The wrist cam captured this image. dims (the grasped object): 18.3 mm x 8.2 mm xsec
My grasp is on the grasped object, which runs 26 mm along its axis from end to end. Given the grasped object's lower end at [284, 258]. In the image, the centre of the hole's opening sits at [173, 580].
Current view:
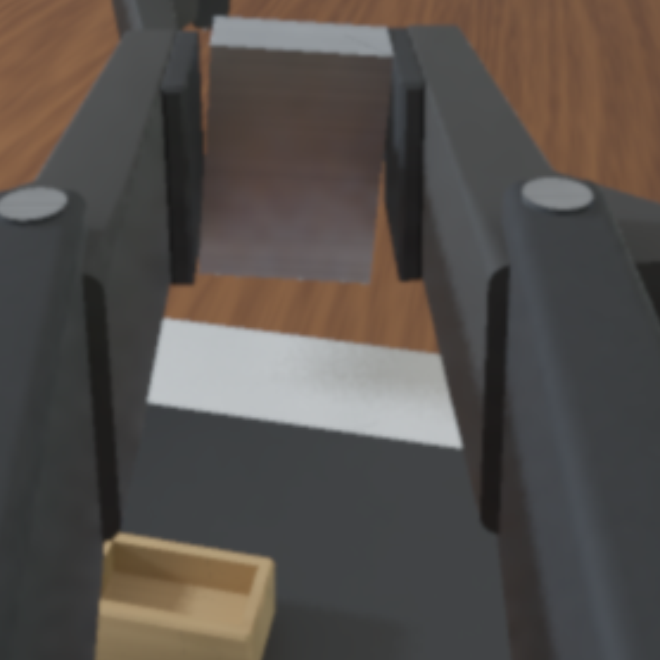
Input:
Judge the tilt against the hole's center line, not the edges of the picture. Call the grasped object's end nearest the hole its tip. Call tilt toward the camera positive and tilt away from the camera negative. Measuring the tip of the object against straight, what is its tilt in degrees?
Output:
-2°

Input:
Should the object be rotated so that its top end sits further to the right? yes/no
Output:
no

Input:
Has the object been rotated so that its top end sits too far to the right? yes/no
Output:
yes

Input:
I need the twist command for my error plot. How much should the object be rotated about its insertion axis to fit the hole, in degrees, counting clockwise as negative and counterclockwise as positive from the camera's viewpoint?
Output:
-12°

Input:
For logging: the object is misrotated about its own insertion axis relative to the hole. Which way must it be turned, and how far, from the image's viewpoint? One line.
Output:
clockwise 12 degrees

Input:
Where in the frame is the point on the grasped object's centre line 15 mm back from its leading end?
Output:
[294, 134]

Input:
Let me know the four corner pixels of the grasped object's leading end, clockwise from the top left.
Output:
[204, 234], [364, 243], [369, 284], [198, 274]

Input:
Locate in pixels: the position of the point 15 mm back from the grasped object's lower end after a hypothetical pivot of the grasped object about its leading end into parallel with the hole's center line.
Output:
[285, 133]

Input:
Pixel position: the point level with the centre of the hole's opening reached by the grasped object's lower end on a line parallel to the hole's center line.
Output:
[281, 580]
